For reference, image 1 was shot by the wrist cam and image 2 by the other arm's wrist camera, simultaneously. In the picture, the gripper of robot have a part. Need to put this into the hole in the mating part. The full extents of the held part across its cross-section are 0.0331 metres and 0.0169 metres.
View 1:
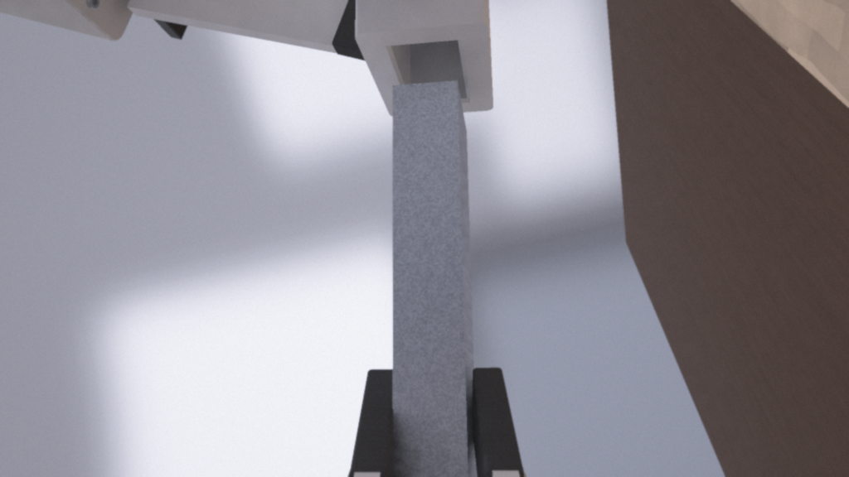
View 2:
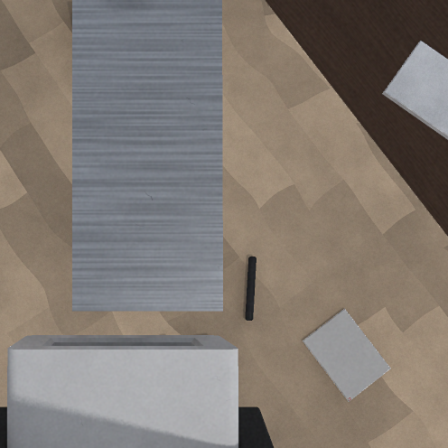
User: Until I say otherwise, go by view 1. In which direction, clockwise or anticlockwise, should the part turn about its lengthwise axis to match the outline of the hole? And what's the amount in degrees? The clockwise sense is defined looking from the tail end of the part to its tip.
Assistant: 0°

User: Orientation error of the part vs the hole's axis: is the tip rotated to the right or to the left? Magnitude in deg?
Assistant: 0°

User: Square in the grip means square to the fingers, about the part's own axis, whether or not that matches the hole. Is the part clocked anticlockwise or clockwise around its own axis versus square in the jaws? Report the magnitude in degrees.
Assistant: 7° anticlockwise

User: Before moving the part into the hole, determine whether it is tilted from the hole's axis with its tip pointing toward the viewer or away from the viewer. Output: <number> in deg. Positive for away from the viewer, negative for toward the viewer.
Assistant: 0

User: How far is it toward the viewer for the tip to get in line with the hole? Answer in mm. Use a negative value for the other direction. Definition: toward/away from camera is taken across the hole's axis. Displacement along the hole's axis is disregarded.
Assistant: 5

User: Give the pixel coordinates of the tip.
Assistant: (432, 110)

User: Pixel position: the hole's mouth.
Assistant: (432, 76)

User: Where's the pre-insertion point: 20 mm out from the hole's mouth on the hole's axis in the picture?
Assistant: (433, 144)

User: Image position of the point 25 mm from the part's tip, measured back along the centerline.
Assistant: (434, 194)

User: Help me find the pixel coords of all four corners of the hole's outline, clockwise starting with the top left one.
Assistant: (390, 47), (457, 42), (467, 101), (410, 105)

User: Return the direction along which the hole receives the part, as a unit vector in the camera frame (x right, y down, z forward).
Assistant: [-0.01, -0.97, 0.24]

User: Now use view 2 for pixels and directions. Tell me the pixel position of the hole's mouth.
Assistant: (122, 341)

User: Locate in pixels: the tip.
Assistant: (146, 309)

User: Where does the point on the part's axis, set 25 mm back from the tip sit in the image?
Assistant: (146, 201)

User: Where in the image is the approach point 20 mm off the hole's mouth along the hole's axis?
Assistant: (122, 255)

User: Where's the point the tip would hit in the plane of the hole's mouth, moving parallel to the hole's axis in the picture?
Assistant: (146, 341)

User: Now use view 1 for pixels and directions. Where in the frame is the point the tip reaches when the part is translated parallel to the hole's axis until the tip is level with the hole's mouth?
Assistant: (432, 86)
